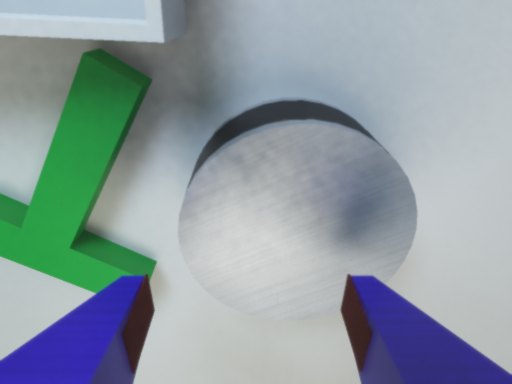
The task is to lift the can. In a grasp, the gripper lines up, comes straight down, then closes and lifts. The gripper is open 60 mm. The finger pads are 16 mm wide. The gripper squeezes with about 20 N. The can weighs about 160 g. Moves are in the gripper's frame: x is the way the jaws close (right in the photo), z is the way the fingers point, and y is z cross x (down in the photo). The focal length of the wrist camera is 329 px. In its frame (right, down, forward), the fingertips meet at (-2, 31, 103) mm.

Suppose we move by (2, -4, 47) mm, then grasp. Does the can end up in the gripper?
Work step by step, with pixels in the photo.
Open fingertips: (183, 204) and (322, 204)
Their height above the table: 8 mm
Way in: a finger hits the can at (339, 225).
Answer: No

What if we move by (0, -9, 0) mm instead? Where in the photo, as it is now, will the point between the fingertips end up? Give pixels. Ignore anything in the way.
(248, 271)

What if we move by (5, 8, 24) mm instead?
(260, 260)
